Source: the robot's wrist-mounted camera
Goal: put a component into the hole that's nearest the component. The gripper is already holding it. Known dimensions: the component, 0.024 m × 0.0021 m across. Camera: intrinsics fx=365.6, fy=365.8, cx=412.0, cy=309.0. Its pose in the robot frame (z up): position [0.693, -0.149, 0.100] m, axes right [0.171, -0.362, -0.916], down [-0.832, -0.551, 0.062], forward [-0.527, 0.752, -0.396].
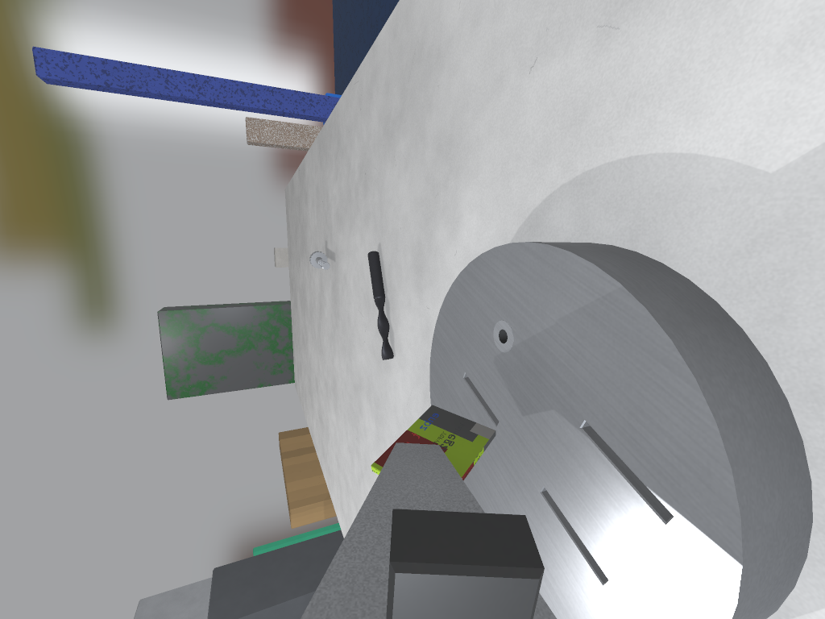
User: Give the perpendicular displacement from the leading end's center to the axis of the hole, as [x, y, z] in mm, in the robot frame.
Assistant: [-3.0, 9.5, 0.0]

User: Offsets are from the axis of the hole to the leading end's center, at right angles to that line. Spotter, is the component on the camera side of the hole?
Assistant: Yes

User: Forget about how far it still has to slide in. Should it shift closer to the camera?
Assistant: No

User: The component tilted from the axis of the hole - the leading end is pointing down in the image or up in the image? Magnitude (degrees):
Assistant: up, 26°

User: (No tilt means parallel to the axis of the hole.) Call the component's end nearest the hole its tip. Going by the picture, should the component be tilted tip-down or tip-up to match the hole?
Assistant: tip-down

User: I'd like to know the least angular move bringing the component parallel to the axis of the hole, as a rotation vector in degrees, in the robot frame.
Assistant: [-31, 2, 0]

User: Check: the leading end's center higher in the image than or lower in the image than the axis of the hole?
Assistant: lower

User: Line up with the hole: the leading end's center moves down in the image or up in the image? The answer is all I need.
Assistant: up

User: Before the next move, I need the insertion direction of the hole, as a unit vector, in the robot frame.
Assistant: [0.00, 0.00, -1.00]

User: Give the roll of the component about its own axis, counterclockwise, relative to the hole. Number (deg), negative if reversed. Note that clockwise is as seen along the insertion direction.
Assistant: +16

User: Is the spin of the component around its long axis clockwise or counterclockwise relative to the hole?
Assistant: counterclockwise

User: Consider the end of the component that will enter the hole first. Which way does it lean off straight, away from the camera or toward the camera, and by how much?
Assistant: Away from the camera, 19°

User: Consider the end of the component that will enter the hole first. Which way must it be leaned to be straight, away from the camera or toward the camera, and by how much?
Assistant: Toward the camera, 19°
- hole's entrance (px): [479, 398]
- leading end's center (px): [462, 419]
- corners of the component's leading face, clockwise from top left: [432, 404], [496, 430], [496, 435], [432, 409]
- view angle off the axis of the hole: 58°
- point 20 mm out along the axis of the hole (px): [431, 407]
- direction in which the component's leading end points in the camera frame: [0.60, -0.37, 0.71]
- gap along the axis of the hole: 13.3 mm
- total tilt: 31°
